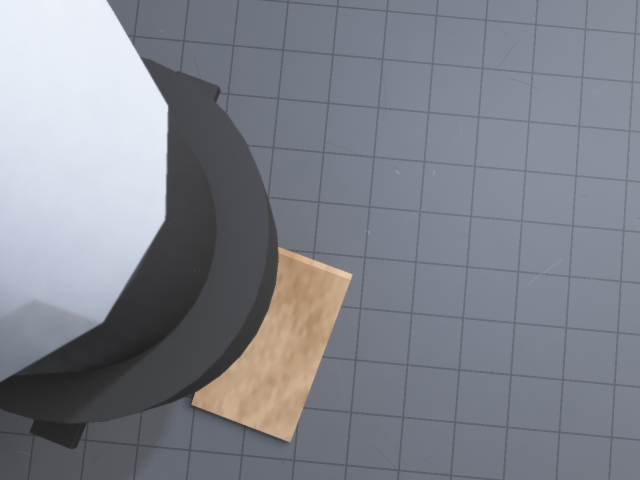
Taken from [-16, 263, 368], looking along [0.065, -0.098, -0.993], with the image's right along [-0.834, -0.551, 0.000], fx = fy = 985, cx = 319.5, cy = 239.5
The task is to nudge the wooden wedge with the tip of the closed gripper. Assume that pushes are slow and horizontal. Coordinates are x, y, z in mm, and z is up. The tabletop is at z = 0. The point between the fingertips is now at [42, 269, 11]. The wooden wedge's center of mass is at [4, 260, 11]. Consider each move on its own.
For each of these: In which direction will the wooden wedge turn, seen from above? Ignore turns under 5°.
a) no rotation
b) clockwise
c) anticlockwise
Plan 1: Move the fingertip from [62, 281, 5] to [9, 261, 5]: a
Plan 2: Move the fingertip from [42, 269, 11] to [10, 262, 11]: a
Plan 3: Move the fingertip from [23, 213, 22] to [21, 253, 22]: c
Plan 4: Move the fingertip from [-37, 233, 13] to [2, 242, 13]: c
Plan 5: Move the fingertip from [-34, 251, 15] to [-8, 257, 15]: a
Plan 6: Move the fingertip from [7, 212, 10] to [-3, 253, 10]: b
